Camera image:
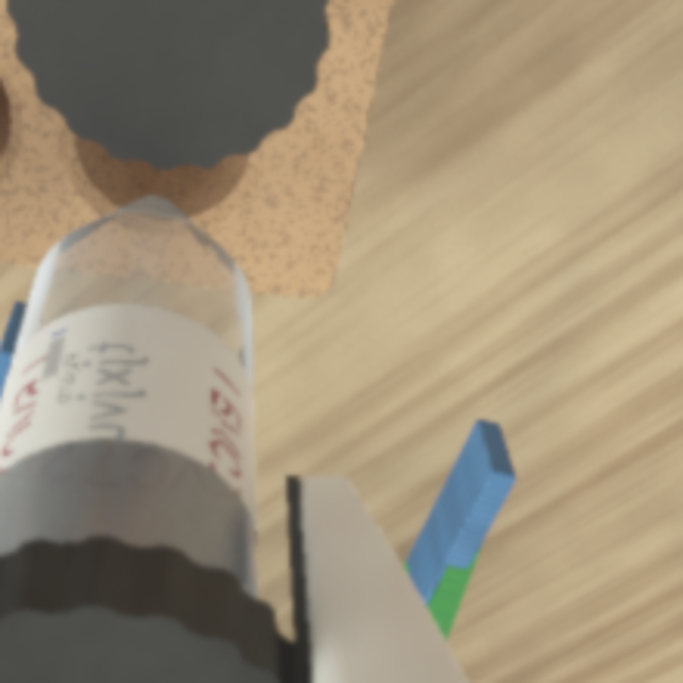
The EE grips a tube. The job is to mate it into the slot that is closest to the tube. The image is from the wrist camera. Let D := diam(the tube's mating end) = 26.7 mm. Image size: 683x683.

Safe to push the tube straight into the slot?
Yes. It's lined up and straight, so guide it straight in.
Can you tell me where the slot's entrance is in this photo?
(162, 147)
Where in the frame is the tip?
(154, 217)
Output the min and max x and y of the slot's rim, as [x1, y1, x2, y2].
[73, 62, 250, 225]
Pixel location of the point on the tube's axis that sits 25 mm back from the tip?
(142, 315)
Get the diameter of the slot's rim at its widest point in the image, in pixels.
179
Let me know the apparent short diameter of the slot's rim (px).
161
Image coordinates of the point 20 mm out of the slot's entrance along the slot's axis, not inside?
(155, 208)
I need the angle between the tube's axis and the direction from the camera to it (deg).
28
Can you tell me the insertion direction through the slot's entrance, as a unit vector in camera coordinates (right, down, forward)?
[-0.07, -0.59, 0.81]
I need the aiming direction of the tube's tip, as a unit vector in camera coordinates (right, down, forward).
[-0.07, -0.59, 0.81]
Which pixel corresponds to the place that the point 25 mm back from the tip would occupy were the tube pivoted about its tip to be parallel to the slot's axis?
(142, 315)
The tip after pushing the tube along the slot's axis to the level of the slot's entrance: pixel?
(162, 146)
